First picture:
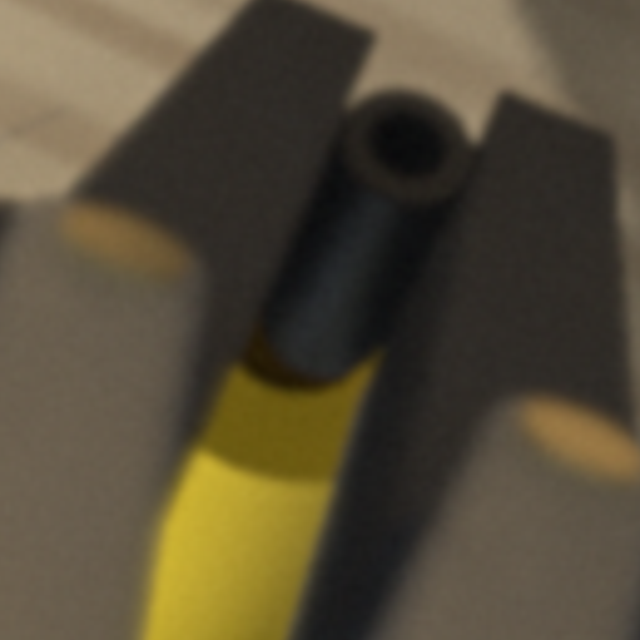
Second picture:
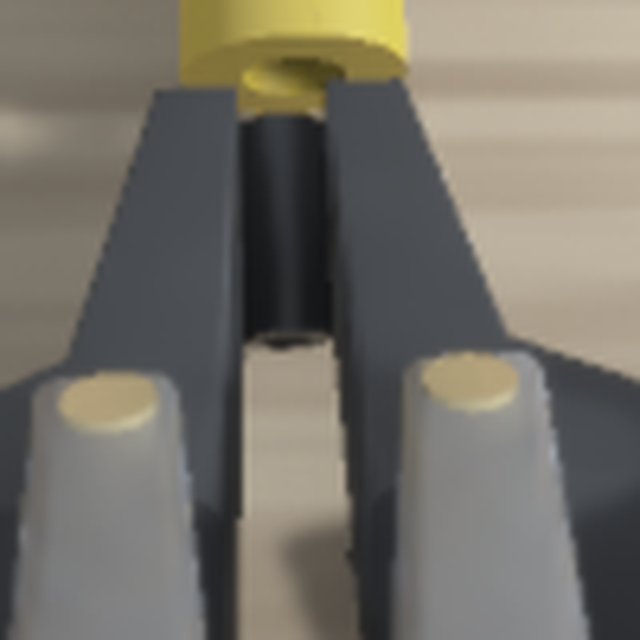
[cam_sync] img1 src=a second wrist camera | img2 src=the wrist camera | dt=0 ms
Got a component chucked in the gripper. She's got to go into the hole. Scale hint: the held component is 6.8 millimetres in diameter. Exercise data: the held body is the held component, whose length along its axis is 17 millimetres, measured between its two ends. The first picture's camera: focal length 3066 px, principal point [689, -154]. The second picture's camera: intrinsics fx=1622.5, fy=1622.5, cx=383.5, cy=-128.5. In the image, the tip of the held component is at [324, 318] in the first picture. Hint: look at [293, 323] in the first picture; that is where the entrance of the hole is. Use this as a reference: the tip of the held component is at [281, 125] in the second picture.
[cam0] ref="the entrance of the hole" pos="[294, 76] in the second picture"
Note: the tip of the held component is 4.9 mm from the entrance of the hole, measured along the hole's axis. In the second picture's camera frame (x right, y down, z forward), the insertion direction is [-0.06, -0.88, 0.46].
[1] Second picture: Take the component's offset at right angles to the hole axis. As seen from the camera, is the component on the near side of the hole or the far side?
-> near
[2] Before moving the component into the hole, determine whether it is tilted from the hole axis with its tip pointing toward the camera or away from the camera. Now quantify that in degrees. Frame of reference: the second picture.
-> 0.0°
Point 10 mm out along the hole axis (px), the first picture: [338, 228]
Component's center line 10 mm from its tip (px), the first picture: [371, 220]
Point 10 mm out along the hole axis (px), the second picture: [299, 194]
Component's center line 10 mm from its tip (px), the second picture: [285, 248]
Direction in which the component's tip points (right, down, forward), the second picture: [-0.06, -0.88, 0.46]
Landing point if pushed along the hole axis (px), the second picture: [279, 68]
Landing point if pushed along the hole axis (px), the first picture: [302, 362]
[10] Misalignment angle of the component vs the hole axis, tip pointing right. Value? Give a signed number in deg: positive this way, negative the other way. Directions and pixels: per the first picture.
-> 0.0
